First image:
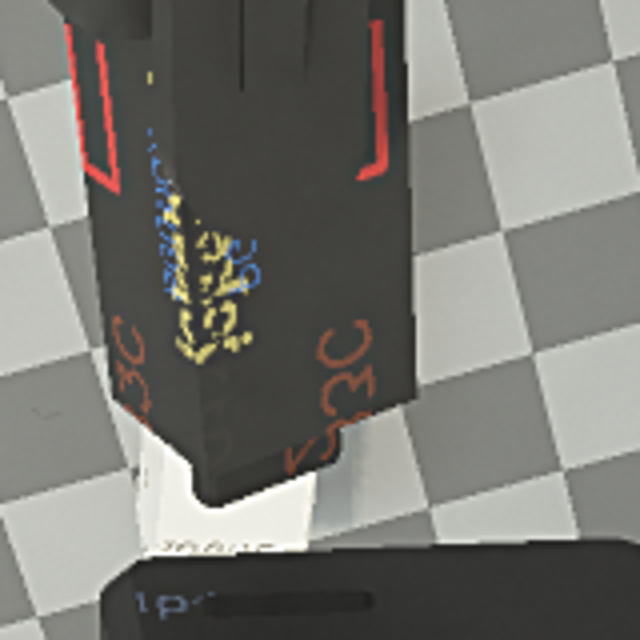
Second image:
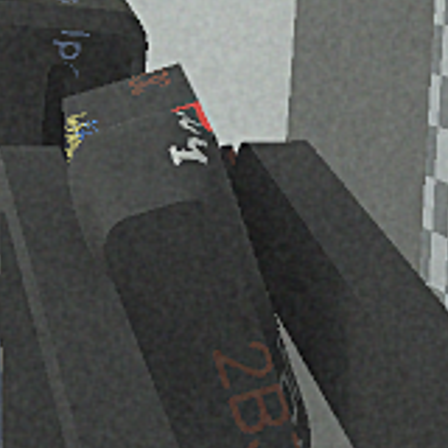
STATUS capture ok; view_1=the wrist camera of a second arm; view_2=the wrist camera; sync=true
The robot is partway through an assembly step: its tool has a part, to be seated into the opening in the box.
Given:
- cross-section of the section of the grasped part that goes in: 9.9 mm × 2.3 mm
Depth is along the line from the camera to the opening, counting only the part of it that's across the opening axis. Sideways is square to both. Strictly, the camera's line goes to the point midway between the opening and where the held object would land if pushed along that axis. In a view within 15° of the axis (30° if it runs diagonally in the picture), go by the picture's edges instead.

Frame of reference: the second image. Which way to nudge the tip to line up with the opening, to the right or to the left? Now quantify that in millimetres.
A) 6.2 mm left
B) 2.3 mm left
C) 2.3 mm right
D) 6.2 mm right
A
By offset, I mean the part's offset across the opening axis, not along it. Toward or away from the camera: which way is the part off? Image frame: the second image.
Away from the camera
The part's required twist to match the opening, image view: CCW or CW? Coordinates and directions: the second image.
CW
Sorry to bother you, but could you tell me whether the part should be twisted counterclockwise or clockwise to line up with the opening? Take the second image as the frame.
Clockwise
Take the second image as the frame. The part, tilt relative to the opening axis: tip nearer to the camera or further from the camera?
further
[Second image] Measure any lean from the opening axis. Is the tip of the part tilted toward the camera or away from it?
away
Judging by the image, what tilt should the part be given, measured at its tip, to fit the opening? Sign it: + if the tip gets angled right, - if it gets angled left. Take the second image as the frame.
-4°
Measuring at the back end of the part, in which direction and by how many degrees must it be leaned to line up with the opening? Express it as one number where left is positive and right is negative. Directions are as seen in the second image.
-4°
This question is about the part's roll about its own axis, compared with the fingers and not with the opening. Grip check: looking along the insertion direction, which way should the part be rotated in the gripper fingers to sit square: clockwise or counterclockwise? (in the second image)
Clockwise
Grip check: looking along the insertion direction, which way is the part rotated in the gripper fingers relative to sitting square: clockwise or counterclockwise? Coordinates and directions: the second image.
Counterclockwise
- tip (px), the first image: (268, 477)
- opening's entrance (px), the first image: (286, 603)
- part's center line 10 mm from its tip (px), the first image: (256, 329)
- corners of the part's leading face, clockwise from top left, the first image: (191, 495), (324, 444), (344, 459), (210, 512)
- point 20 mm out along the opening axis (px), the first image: (288, 271)
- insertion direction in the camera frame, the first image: [0.03, 0.96, 0.29]
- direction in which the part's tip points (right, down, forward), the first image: [0.12, 0.90, 0.42]
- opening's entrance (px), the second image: (57, 115)
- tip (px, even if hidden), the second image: (141, 139)
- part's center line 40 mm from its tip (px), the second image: (185, 295)
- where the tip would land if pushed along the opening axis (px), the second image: (132, 122)
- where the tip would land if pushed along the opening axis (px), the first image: (268, 546)
